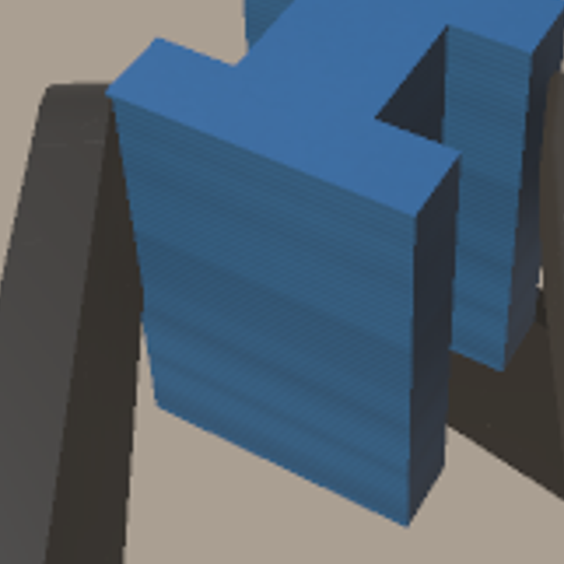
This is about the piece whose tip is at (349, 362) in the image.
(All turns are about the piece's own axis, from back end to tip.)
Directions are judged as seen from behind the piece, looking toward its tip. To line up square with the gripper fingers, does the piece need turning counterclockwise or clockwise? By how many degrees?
30 degrees counterclockwise
